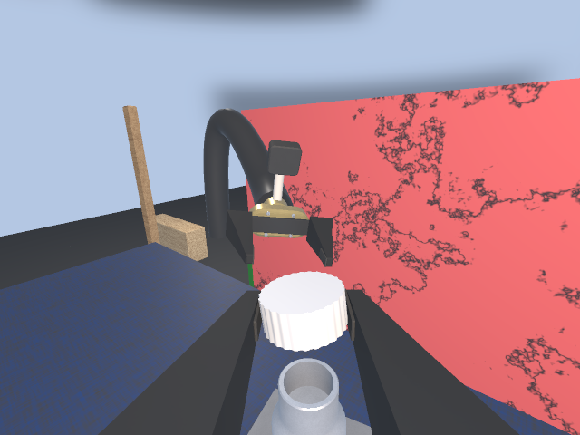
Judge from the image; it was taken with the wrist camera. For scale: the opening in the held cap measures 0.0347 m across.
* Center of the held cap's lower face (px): [305, 322]
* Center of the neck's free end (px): [308, 380]
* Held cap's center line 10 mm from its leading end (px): [303, 303]
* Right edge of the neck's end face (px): [337, 381]
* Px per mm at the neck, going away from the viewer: 1.5
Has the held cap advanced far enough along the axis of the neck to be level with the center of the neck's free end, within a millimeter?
No
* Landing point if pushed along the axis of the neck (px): [306, 395]
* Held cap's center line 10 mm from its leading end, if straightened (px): [305, 303]
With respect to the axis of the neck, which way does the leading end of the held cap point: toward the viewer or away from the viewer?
Toward
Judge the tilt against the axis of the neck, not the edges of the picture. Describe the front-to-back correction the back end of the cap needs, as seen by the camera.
Leaning toward the camera
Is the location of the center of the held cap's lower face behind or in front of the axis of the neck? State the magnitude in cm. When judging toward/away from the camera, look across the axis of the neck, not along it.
0.88 cm in front
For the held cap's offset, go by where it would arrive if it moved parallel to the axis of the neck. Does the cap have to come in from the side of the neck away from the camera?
No
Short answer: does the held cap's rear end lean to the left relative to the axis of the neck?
Yes
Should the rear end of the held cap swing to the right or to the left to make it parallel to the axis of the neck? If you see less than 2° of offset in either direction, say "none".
Right
